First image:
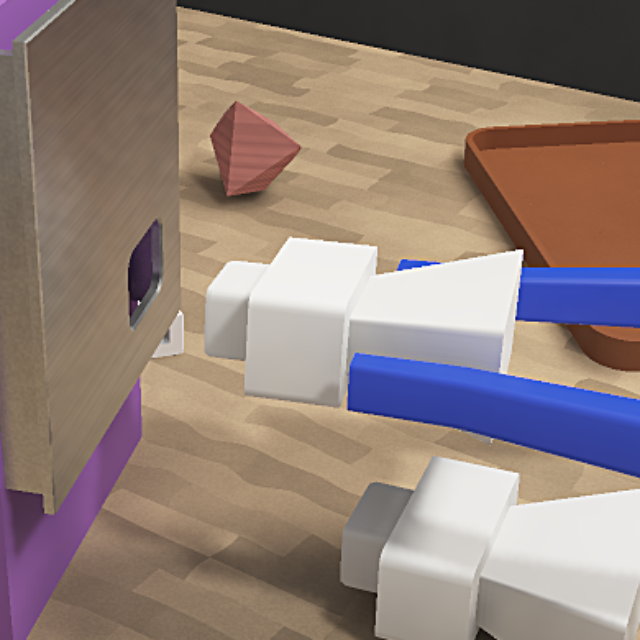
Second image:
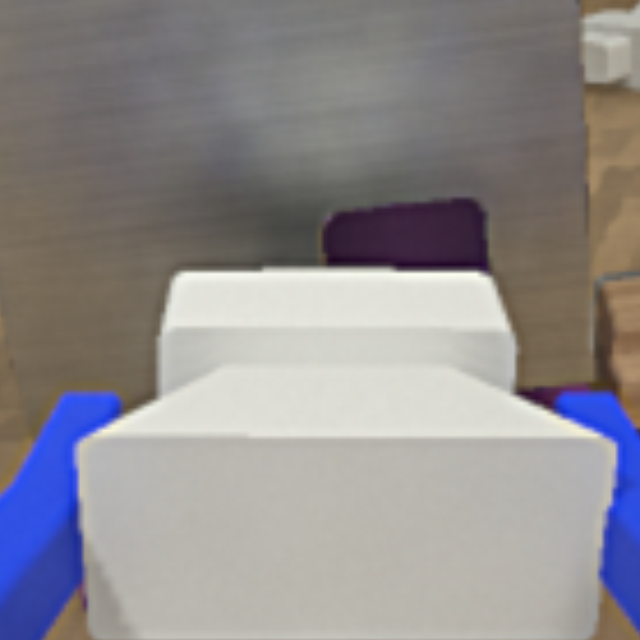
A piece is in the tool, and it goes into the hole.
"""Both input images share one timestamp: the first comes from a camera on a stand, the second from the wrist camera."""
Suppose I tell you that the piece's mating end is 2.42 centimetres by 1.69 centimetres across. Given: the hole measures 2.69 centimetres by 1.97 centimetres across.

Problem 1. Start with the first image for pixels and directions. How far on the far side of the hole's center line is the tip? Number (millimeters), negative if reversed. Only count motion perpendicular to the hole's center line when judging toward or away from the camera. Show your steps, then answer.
The first image: tip at (216, 307), hole at (146, 272)
The second image: tip at (330, 320), hole at (407, 264)
Let g be the gap along the axis, d the offset away from the first image's camera, and s the offset downward in the first image
s ≈ 6.1 mm
In the first image it looks 17.2 mm out along the axis: 0.96 g + 0.27 d = 17.2
In the second image it looks -12.9 mm across the axis (right is positive): 0.85 d - 0.53 s = -12.9
Solving: g = 21.1 mm, d = -11.4 mm
Answer: -11.4
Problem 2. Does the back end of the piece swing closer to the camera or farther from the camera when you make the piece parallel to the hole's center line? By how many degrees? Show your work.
If it were straight, the piece would be seen about 77° from end-on
It's seen about 78° from end-on
Its back end leans 78 - 77 = 1° farther from the camera, so its tip points closer to the camera
Answer: 1 deg closer
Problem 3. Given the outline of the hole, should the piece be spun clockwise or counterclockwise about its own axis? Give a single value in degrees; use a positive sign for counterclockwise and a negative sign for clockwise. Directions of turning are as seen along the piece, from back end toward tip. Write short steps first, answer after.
Across its tip, its midline runs from (215, 339) to (218, 274)
Matched to the hole, that would run from (216, 337) to (217, 276)
So it's rolled about 8° clockwise
Answer: 8
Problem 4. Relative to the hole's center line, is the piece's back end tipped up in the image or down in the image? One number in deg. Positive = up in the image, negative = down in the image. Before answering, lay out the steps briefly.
Tip at (216, 307)
50 mm back along its center line: (433, 333)
If it were straight, that would be at (433, 333)
The difference has a component of 0.1 px down in the image
At about 4.47 px/mm, that's 0.1 / 4.47 = 0.0 mm
Its back end leans asin(0.0 / 50) = 0° that way
Answer: 0
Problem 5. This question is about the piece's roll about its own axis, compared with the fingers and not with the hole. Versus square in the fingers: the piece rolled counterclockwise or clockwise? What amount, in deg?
1 deg clockwise
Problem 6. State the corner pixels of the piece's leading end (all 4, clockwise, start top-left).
(229, 259), (227, 323), (203, 357), (206, 290)
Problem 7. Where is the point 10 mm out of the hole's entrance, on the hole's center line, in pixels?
(185, 277)
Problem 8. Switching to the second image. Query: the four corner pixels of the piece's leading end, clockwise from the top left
(253, 269), (408, 270), (403, 369), (254, 368)
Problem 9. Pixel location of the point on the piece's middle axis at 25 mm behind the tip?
(334, 388)
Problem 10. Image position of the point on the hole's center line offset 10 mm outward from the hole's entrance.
(410, 284)
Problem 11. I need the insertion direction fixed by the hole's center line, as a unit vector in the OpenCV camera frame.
[0.00, -0.45, 0.89]
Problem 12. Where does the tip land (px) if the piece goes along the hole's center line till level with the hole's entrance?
(328, 273)
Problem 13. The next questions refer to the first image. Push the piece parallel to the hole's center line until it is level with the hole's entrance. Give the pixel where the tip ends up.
(130, 296)
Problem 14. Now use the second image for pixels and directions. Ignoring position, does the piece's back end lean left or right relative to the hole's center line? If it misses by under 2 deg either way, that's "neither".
neither
